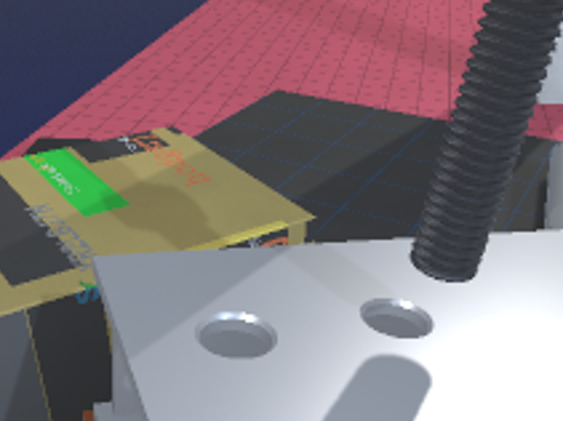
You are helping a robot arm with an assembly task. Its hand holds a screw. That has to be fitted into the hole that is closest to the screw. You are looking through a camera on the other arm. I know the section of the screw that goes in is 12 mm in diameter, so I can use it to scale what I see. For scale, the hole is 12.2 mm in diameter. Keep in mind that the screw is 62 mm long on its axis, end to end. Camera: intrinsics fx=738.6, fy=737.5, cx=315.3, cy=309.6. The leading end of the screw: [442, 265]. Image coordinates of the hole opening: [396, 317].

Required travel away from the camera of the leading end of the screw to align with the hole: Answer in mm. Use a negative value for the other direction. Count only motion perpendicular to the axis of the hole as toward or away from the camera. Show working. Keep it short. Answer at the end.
Tip at [442, 265], hole at [396, 317]
Gap along the axis ≈ 14.1 mm
Pushed straight in, it lands at [423, 334]
Its miss has a component of 10.0 px toward the camera
Scale that way ≈ 2.79 px/mm
Offset = 10.0 / 2.79 = 3.6 mm
So: +3.6

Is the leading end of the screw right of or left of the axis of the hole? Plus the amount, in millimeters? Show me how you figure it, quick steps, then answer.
Tip at [442, 265], hole at [396, 317]
Gap along the axis ≈ 14.1 mm
Pushed straight in, it lands at [423, 334]
Its miss has a component of 30.5 px right
Scale that way ≈ 5.58 px/mm
Offset = 30.5 / 5.58 = 5.5 mm
So: right, 5.5 mm

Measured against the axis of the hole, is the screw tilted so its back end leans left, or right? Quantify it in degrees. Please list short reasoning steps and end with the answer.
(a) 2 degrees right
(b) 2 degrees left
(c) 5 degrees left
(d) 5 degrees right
Tip at [442, 265]
30 mm back along its center line: [498, 91]
If it were straight, that would be at [490, 87]
The difference has a component of 9.2 px right
At about 6.89 px/mm, that's 9.2 / 6.89 = 1.3 mm
Its back end leans asin(1.3 / 30) = 2° that way, so its tip points left
So: a

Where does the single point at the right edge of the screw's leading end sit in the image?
[475, 274]

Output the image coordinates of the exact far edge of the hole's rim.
[401, 302]

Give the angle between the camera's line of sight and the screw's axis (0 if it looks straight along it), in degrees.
63 degrees

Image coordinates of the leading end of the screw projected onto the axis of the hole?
[413, 249]
